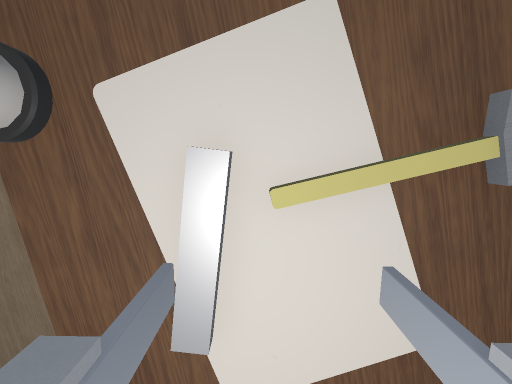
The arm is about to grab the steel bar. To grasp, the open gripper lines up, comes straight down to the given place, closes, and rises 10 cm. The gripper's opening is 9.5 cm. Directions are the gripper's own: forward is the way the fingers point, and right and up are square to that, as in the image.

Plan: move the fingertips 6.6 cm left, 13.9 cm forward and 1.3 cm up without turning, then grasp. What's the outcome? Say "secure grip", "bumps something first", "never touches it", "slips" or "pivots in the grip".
pivots in the grip

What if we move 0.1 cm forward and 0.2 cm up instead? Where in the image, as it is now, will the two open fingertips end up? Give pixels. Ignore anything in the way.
[175, 277] and [379, 280]

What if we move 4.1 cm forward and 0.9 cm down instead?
[195, 263] and [348, 265]
